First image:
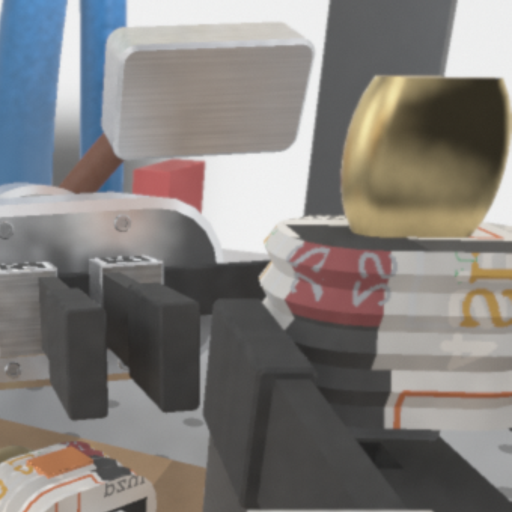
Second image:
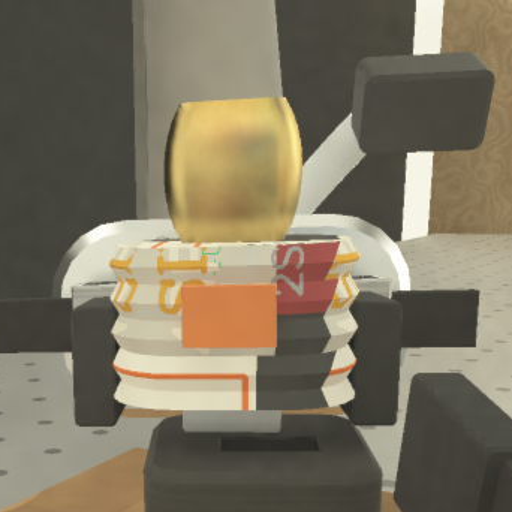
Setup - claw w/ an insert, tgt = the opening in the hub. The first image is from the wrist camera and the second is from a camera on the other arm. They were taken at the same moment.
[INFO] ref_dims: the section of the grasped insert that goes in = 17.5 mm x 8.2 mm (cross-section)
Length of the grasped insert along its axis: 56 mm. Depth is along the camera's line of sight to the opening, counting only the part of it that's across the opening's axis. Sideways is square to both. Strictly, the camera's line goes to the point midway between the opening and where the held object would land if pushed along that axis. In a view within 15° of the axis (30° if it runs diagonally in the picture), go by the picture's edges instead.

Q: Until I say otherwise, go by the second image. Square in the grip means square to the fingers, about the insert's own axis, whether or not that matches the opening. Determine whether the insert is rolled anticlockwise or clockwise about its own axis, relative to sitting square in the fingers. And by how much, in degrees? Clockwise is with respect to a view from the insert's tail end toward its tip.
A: clockwise, 3°
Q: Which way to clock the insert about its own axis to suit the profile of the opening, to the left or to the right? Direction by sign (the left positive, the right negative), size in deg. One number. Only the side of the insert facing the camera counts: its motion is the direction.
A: -3
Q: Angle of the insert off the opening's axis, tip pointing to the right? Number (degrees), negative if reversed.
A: 0
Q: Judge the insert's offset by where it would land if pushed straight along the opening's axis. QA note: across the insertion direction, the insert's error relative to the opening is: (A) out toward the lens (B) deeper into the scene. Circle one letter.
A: A
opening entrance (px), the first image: (335, 455)
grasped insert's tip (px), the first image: (375, 428)
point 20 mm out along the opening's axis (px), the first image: (352, 343)
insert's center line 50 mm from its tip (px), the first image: (430, 121)
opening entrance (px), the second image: (269, 443)
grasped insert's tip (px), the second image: (232, 426)
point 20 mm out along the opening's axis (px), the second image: (271, 337)
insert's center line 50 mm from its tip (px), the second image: (232, 140)
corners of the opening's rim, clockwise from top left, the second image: (220, 436), (316, 436), (321, 450), (221, 450)
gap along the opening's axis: 4.0 mm
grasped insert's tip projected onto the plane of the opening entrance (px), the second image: (232, 446)
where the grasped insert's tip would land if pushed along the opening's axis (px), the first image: (371, 449)
